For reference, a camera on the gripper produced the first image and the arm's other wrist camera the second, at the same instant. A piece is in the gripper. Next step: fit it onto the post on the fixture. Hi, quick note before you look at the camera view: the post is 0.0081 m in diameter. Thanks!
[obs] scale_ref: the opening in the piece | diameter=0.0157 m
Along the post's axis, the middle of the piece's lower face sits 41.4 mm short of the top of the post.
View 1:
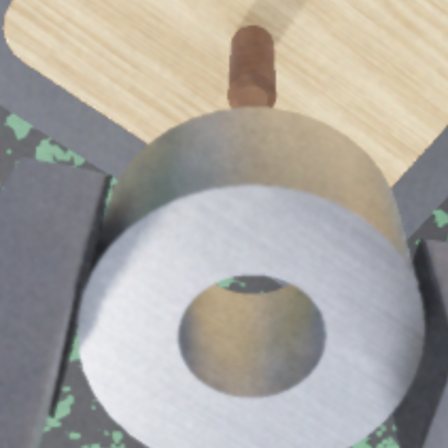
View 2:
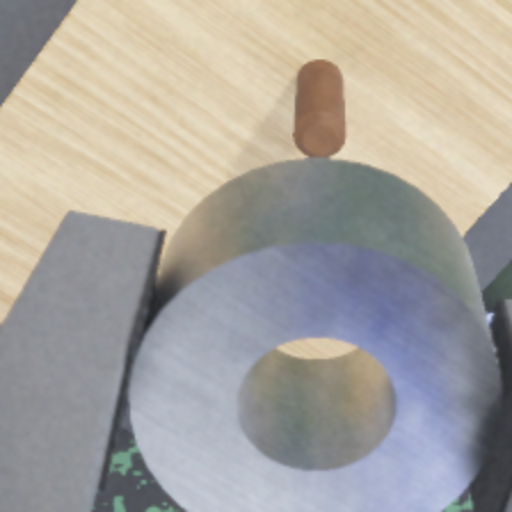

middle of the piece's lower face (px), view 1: [252, 240]
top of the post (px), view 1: [252, 100]
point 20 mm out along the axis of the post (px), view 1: [251, 160]
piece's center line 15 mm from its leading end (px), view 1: [252, 319]
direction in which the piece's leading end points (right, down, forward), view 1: [-0.03, -0.33, 0.94]
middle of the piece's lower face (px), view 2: [317, 301]
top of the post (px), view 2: [319, 139]
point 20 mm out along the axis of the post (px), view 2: [319, 203]
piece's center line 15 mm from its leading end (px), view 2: [316, 386]
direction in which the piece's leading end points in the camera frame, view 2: [-0.03, -0.33, 0.94]
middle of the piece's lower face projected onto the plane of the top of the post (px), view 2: [318, 144]
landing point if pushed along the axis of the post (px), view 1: [253, 95]

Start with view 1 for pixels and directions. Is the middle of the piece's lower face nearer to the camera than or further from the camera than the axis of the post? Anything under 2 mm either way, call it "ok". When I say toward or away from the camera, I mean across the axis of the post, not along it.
ok

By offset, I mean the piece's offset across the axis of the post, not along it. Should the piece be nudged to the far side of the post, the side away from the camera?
Yes

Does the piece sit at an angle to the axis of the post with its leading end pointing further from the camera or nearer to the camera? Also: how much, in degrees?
0°

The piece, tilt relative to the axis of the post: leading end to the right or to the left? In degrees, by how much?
0°
